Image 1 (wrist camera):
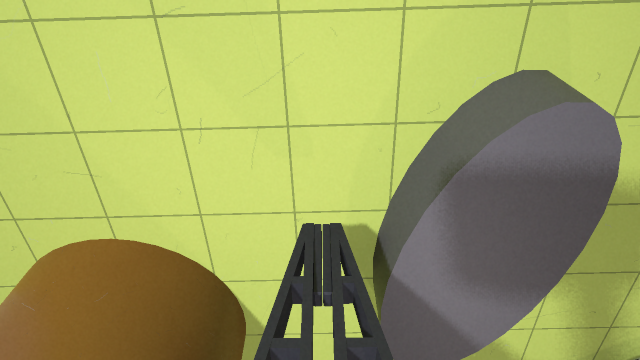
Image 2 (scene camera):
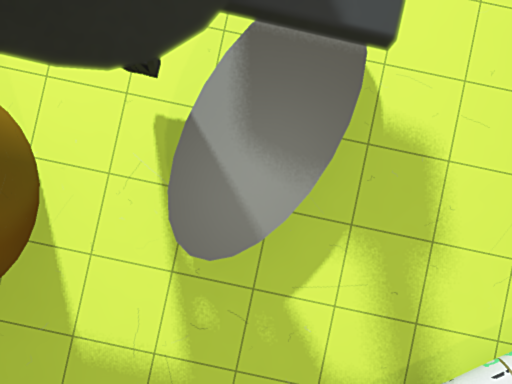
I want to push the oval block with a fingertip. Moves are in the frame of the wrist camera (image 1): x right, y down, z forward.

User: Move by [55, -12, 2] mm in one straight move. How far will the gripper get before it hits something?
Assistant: About 18 mm

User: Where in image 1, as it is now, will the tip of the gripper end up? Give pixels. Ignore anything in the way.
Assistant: [510, 186]
